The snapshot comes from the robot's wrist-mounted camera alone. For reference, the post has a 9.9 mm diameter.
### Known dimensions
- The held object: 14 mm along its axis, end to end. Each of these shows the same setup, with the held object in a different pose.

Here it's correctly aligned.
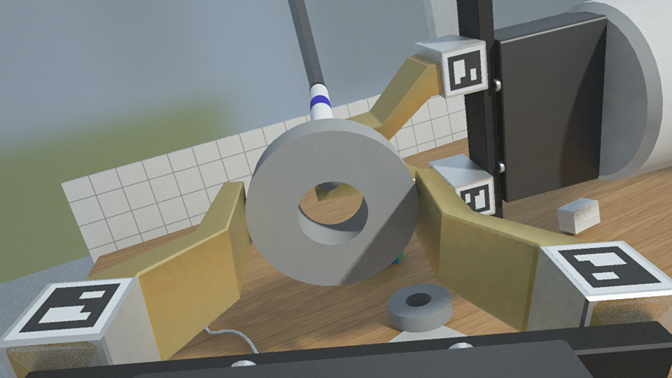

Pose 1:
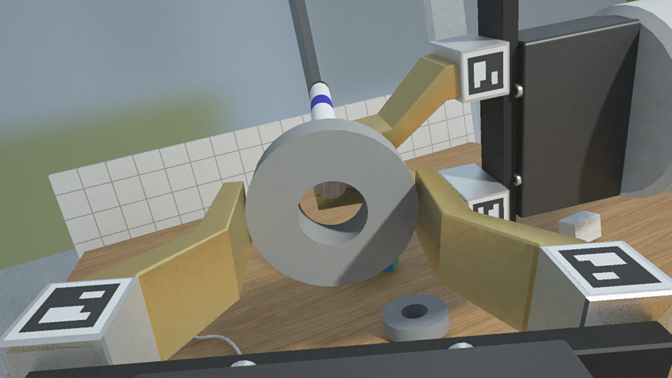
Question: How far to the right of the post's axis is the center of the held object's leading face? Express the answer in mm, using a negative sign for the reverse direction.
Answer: -1
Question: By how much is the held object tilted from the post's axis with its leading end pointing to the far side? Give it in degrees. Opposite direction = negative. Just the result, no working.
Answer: +1
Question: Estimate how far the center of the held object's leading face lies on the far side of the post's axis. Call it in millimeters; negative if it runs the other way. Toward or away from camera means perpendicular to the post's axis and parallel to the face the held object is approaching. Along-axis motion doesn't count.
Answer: +4

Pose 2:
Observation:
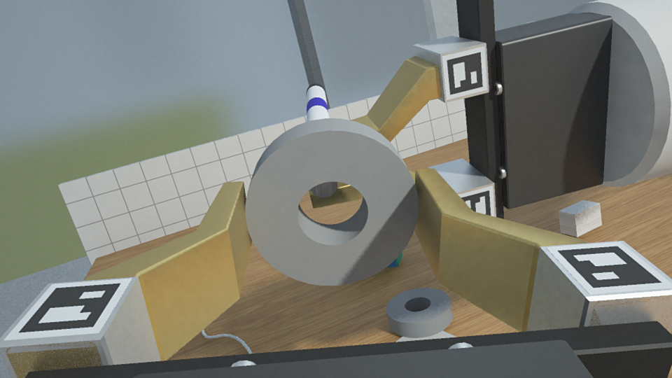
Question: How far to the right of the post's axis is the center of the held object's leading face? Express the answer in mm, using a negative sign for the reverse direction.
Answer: +2
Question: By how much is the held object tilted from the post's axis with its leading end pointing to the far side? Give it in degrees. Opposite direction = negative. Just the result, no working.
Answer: 0

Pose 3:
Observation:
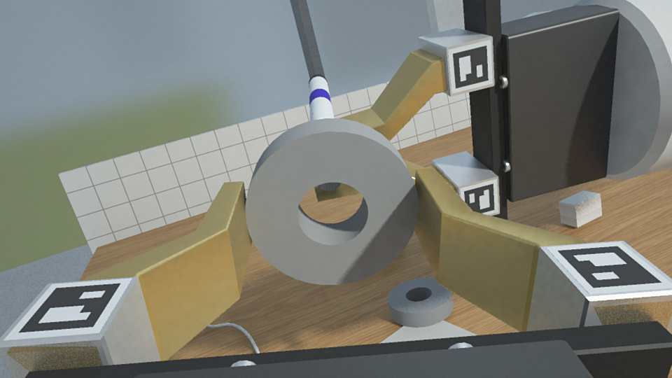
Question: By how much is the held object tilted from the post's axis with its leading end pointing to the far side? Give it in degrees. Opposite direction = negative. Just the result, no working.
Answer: 0
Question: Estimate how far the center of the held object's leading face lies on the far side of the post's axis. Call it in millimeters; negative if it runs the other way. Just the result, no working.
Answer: +1

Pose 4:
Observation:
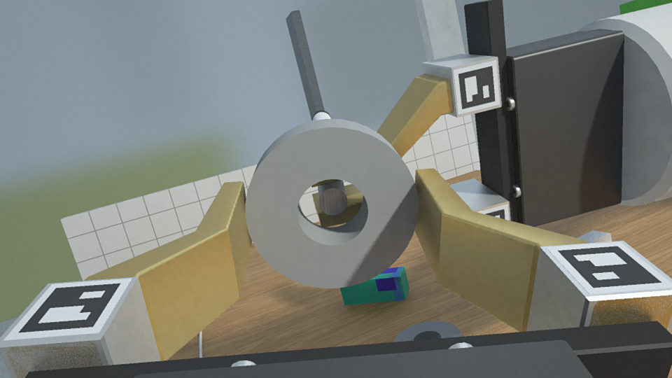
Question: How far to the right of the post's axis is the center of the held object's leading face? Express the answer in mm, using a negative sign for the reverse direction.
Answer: -1
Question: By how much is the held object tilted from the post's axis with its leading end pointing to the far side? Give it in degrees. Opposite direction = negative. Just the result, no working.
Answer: 0
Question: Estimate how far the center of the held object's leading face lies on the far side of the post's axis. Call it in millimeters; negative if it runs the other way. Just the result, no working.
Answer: -2

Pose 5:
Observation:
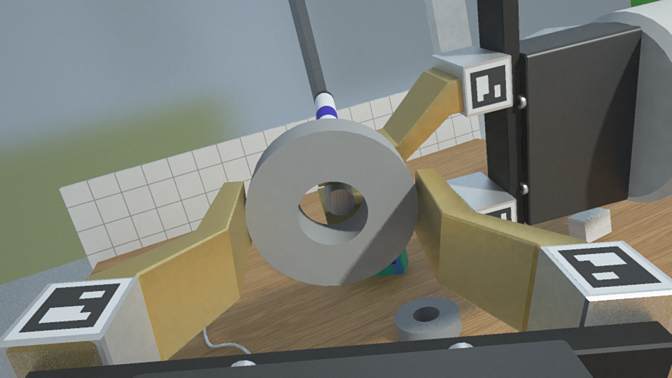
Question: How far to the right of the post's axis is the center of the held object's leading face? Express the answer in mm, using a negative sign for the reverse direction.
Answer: -3
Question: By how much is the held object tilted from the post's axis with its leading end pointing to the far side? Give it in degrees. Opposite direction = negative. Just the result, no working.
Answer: 0
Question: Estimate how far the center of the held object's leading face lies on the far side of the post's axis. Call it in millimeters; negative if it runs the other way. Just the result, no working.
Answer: -3

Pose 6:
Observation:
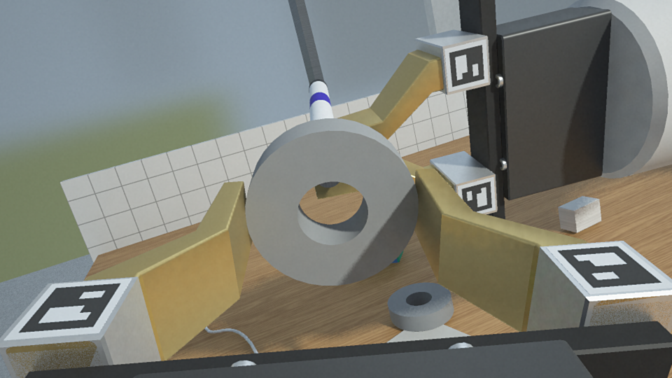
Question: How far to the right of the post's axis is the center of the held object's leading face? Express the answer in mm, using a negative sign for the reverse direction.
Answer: 0
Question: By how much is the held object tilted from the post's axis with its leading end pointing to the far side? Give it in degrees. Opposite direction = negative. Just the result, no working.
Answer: 0
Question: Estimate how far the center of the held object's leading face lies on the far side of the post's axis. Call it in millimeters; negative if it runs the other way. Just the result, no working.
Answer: +2
